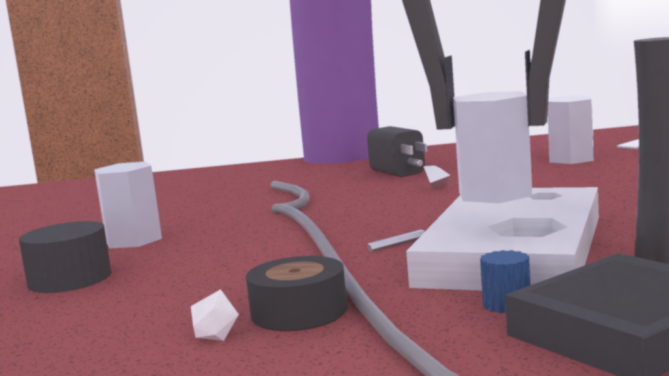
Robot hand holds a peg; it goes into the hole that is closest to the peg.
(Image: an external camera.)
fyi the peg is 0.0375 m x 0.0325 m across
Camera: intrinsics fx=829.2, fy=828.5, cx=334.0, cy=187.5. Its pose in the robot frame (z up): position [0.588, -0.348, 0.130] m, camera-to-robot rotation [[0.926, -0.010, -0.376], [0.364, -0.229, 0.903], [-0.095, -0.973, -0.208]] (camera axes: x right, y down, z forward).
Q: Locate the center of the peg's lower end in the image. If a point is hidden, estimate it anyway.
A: (494, 194)
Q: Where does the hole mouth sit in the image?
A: (527, 226)
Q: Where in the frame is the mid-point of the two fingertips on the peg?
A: (491, 126)
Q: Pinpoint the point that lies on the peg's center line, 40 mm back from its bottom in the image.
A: (490, 111)
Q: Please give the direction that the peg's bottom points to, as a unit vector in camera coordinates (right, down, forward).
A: [0.10, 0.97, 0.21]
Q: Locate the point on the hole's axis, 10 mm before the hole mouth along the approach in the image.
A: (526, 207)
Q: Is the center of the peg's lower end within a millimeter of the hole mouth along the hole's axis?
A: no
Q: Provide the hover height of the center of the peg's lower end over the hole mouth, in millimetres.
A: 19 mm
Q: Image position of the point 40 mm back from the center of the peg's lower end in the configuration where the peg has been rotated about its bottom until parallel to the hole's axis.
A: (490, 111)
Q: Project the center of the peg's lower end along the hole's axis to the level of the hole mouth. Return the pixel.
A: (497, 232)
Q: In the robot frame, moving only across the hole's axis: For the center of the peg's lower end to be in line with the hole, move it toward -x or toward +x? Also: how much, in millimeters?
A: +x, 13 mm
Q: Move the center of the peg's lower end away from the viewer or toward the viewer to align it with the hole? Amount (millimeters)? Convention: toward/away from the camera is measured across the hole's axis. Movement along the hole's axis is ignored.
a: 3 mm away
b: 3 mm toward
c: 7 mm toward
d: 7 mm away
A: d
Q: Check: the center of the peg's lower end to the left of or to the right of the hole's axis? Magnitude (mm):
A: left, 14 mm
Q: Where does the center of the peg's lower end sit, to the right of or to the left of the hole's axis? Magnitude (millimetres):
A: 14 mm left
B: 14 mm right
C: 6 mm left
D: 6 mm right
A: A
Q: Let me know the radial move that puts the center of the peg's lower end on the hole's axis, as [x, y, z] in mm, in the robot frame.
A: [12.9, 9.8, 0.0]
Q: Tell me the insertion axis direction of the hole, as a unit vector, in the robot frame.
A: [0.00, 0.00, -1.00]
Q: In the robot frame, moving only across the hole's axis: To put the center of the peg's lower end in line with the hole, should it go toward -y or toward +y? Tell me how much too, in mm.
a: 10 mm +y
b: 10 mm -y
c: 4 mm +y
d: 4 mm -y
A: a
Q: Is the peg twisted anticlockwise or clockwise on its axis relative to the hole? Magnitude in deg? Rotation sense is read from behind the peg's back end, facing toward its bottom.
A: clockwise, 12 deg
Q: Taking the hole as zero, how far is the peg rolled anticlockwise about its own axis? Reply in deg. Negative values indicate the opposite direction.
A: -12
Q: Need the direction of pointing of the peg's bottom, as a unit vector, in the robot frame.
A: [0.00, 0.00, -1.00]
